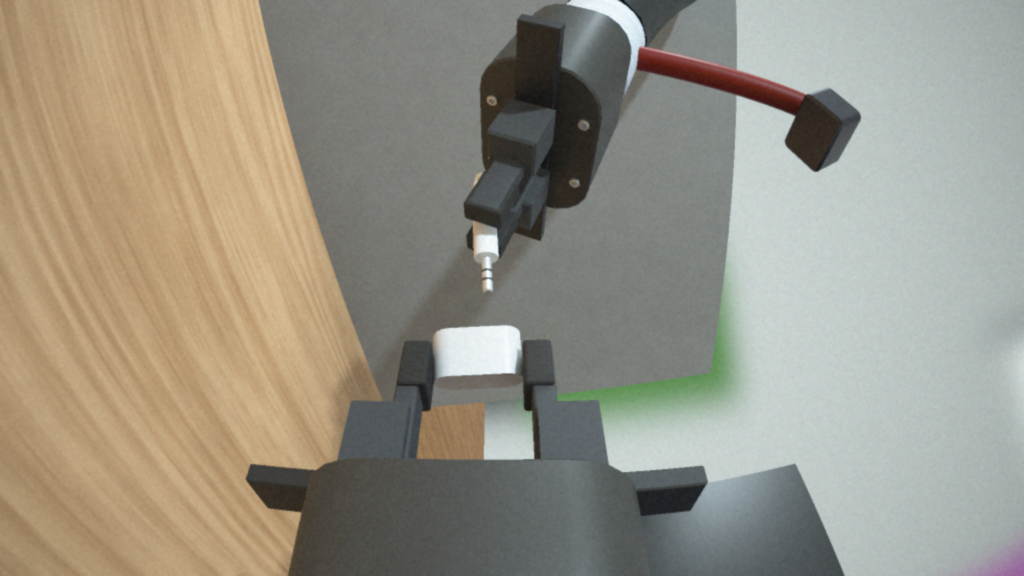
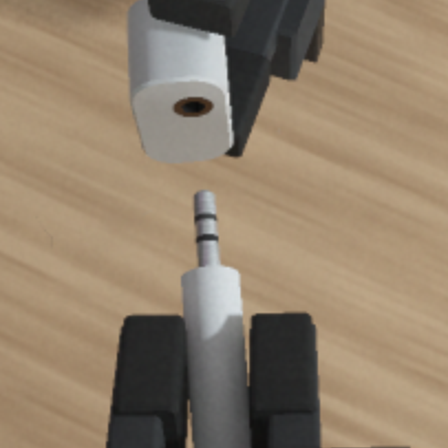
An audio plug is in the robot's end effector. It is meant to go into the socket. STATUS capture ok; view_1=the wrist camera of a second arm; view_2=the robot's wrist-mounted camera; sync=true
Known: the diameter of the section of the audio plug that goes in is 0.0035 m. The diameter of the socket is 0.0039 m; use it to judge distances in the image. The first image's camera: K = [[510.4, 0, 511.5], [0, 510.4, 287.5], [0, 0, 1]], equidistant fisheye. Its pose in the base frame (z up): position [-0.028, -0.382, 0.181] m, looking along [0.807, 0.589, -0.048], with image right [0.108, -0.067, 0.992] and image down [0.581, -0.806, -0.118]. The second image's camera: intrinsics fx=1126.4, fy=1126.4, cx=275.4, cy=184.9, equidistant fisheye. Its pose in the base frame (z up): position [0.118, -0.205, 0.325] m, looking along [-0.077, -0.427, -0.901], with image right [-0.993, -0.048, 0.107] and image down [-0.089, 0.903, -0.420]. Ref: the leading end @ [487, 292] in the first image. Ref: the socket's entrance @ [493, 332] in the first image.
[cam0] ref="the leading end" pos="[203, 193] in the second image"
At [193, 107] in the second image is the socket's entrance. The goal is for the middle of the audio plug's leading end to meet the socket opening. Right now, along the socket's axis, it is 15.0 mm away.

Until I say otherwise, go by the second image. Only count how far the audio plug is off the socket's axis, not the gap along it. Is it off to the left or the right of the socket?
right
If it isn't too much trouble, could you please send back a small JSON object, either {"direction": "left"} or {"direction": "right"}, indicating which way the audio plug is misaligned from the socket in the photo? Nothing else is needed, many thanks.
{"direction": "right"}
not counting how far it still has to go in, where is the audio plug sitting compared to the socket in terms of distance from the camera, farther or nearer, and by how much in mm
farther, 1.0 mm
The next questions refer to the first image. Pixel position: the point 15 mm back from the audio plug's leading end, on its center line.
[486, 255]
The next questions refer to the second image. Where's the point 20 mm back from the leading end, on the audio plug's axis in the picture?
[212, 313]
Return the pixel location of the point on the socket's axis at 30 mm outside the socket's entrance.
[205, 281]
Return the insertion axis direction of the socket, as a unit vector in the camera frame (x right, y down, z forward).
[-0.09, -0.90, 0.42]
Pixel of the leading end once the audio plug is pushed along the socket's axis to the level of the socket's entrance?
[197, 109]
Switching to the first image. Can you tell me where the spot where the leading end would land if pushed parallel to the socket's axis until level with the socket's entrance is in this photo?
[490, 331]
